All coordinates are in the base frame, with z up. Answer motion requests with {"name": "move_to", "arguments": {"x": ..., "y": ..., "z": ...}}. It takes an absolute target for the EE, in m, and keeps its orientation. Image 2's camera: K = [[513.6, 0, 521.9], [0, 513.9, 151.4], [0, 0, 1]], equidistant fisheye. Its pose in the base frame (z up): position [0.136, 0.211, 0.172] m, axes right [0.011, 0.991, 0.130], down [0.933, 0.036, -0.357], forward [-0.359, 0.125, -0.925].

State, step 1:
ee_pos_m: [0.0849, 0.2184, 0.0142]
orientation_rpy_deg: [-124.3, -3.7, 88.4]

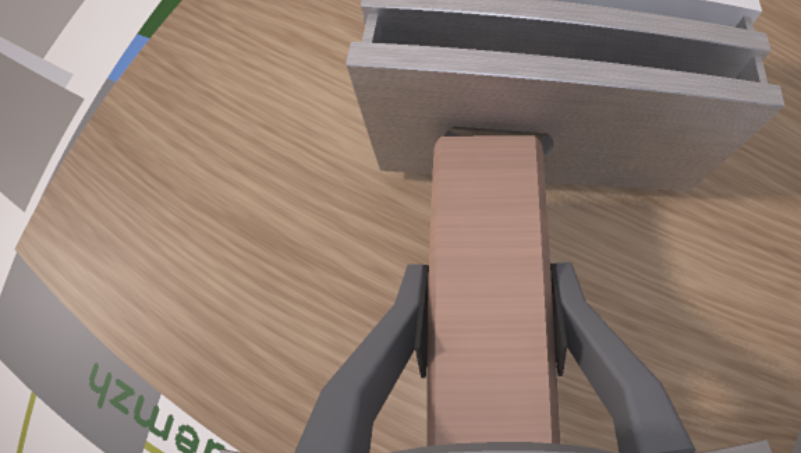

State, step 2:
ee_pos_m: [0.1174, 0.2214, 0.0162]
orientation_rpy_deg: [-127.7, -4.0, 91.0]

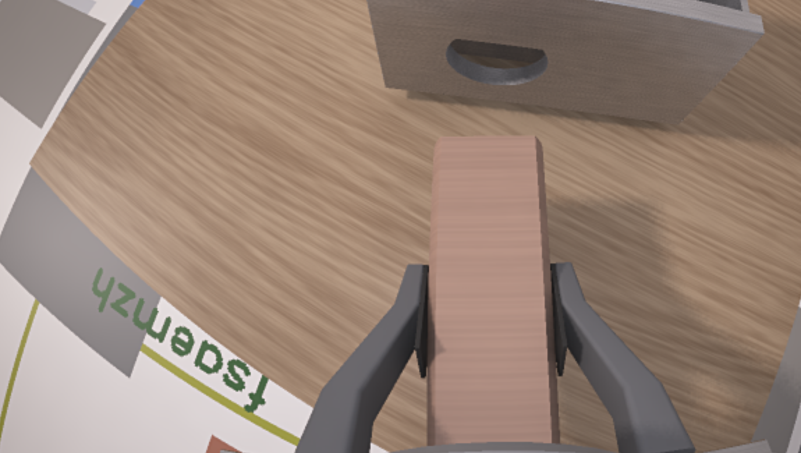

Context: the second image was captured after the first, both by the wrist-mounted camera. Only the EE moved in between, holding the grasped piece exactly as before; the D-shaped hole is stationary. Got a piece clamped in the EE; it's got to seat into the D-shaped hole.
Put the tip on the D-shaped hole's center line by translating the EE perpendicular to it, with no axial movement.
{"name": "move_to", "arguments": {"x": 0.1173, "y": 0.2208, "z": 0.0143}}
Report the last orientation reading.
[-127.7, -4.0, 91.0]
